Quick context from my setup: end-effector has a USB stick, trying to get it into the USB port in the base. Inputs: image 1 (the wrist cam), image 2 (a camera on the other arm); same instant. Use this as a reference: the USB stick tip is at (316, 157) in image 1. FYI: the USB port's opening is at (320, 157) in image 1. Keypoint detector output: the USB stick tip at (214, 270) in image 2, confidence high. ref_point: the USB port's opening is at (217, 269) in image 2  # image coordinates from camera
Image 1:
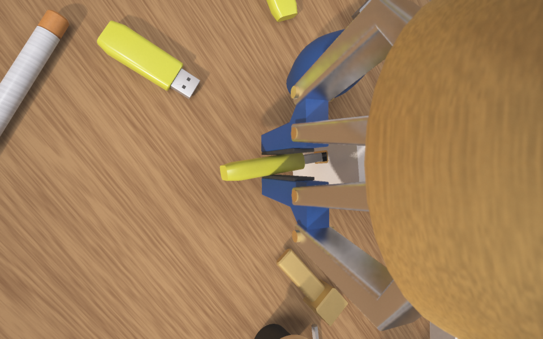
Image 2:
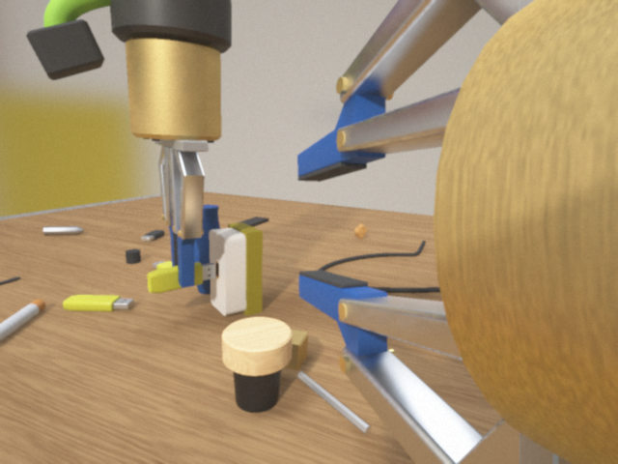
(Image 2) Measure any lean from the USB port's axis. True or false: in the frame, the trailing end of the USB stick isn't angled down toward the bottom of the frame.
False
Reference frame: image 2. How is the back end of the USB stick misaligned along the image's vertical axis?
Tilted down
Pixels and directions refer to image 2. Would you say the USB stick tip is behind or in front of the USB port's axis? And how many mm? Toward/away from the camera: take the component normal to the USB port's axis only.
0 mm
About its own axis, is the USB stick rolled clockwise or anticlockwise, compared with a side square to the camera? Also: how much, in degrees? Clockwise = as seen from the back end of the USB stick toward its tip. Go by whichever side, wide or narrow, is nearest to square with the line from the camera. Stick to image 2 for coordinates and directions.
Can't tell exactly from this view: somewhere between 39 deg clockwise and 7 deg clockwise. A closer look or another angle would help.
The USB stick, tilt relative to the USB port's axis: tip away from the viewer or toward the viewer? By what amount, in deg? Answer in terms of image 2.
4 deg away
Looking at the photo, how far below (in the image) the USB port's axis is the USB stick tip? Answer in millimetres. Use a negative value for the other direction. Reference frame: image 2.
0
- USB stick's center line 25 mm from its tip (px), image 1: (274, 164)
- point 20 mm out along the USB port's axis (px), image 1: (287, 159)
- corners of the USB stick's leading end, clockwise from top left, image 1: (310, 153), (321, 152), (323, 161), (311, 161)
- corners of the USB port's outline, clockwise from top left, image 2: (216, 261), (218, 263), (218, 277), (216, 276)
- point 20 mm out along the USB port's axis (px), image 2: (193, 273)
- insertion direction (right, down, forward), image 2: [0.81, -0.10, 0.57]
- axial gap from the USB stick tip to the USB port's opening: 3 mm
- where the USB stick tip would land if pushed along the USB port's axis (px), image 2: (217, 269)
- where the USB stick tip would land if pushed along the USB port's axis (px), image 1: (320, 156)
